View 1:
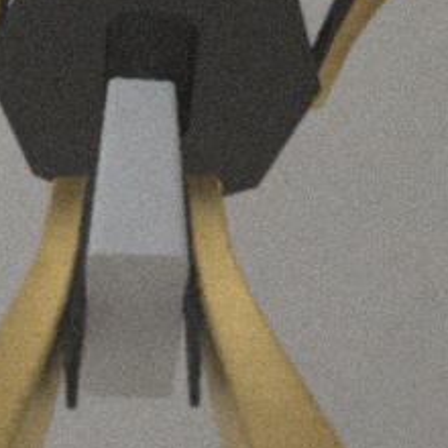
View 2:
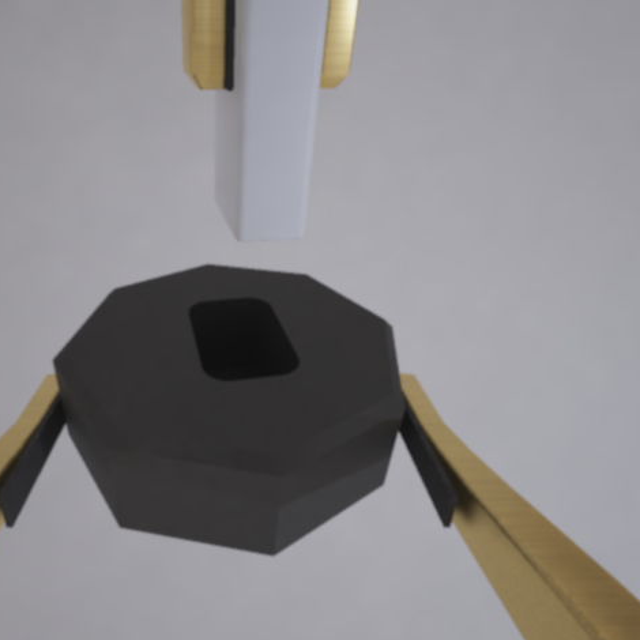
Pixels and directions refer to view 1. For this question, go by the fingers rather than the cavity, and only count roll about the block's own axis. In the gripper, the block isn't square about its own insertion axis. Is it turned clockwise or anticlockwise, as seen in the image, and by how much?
clockwise, 4°
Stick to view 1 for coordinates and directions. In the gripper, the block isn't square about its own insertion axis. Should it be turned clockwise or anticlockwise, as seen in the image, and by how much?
anticlockwise, 4°
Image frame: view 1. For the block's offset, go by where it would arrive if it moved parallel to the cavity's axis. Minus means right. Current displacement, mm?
2.0 mm
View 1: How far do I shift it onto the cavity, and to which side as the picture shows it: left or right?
2.0 mm to the right
